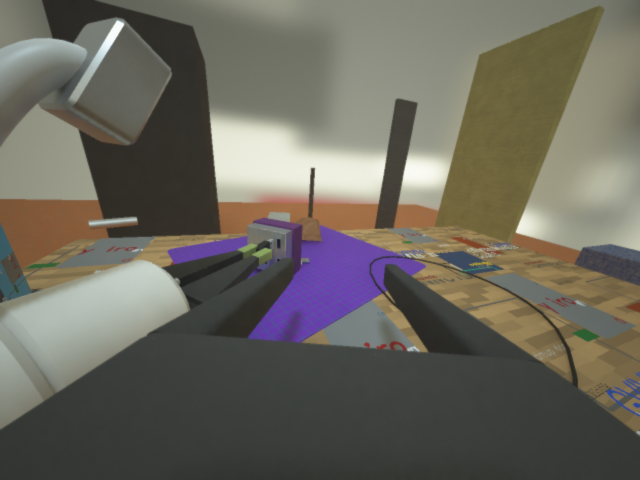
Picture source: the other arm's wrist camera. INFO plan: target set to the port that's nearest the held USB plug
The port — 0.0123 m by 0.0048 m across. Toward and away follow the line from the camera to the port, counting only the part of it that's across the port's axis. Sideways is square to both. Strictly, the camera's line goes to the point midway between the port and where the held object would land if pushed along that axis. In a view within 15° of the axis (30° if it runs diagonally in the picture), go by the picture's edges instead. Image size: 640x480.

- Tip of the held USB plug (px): (271, 243)
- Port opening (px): (278, 243)
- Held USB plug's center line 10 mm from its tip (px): (267, 246)
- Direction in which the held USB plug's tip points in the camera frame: [0.21, -0.31, 0.93]
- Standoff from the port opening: 0.0039 m
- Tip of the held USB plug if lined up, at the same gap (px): (276, 244)
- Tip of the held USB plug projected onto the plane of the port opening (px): (273, 242)
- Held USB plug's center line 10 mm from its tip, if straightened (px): (266, 246)
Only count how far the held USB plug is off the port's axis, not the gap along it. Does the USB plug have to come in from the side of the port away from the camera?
Yes
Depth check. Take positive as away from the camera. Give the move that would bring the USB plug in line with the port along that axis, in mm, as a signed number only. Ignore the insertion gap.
-5.8
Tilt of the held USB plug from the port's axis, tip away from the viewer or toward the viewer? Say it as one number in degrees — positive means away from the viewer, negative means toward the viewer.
6.9
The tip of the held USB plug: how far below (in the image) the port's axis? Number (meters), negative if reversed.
-0.0039
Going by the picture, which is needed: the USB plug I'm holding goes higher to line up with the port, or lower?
lower
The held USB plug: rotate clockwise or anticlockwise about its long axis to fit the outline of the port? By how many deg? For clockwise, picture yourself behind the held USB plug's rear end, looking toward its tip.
Hard to tell from this view: somewhere between 11.0° clockwise and 18.0° anticlockwise. I'd look again from closer, or from another side.
